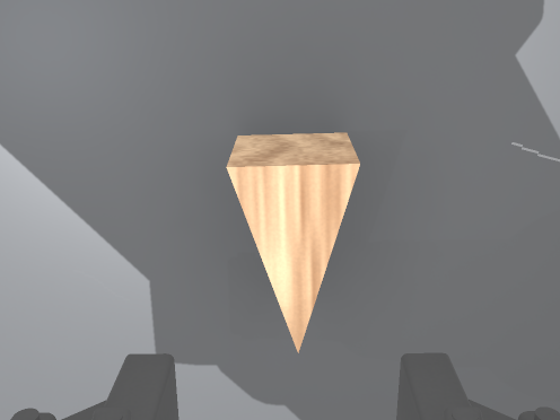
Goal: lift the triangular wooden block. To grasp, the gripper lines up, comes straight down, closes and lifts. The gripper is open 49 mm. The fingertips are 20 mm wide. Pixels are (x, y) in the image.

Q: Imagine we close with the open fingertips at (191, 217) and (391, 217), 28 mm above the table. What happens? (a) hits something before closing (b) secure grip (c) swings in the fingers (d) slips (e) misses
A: b
